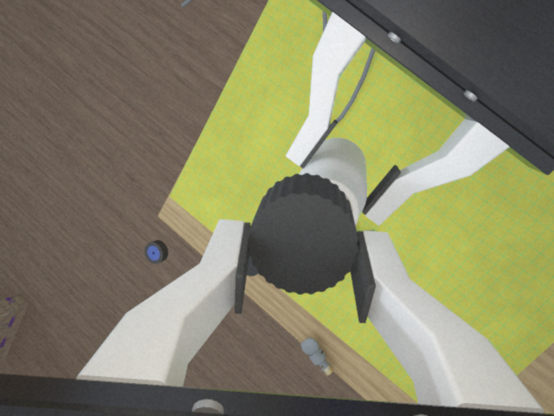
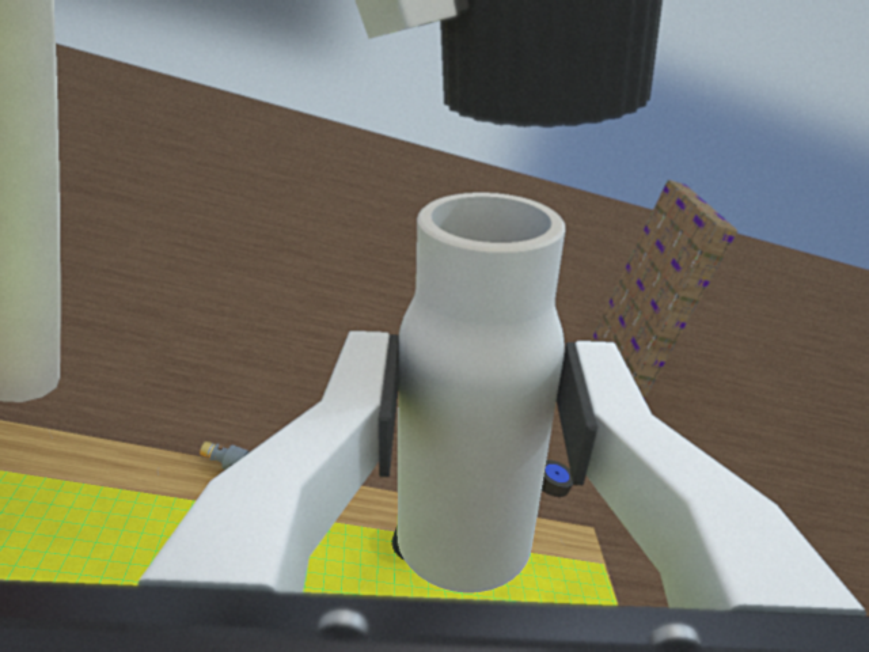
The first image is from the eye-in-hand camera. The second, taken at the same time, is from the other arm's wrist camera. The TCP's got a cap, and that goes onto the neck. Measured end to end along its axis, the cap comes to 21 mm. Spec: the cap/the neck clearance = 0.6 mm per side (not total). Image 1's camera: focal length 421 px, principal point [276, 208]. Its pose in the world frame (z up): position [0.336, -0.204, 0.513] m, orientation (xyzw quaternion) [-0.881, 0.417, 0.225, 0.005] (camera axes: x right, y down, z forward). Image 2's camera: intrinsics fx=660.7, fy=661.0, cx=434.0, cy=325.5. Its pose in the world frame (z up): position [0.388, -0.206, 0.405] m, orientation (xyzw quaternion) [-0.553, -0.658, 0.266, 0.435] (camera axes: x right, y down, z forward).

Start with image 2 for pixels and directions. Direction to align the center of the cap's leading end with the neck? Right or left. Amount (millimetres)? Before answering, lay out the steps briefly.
Leading end at [544, 95], neck at [491, 218]
Gap along the axis ≈ 19.7 mm
Pushed straight on, it lands at [529, 220]
Its miss has a component of 38.7 px right
Scale that way ≈ 6.17 px/mm
Offset = 38.7 / 6.17 = 6.3 mm
Final answer: 6.3 mm left

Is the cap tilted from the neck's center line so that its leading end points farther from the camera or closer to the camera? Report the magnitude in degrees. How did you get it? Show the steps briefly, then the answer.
If it were straight, the cap would be seen about 78° from end-on
It's seen about 75° from end-on
Its rear end leans 78 - 75 = 3° closer to the camera, so its leading end points farther from the camera
Final answer: 3 degrees farther

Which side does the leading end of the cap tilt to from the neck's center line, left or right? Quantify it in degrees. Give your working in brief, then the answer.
Leading end at [544, 95]
10 mm back along its center line: [547, 21]
If it were straight, that would be at [553, 21]
The difference has a component of 5.8 px left
At about 7.26 px/mm, that's 5.8 / 7.26 = 0.8 mm
Its rear end leans asin(0.8 / 10) = 5° that way, so its leading end points right
Final answer: 5 degrees right

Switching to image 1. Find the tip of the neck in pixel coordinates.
[325, 212]

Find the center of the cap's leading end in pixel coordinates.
[304, 219]

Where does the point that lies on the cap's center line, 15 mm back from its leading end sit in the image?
[303, 237]

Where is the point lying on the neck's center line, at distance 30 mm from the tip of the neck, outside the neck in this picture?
[316, 244]

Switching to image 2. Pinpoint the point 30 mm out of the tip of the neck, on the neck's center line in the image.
[508, 16]

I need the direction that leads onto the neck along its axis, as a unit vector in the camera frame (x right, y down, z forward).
[-0.03, 0.85, 0.52]

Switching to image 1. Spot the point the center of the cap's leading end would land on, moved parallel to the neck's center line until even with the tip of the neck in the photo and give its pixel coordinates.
[311, 200]

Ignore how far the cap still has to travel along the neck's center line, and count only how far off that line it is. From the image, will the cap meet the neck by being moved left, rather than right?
No

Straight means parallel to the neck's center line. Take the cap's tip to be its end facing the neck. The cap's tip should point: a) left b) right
b
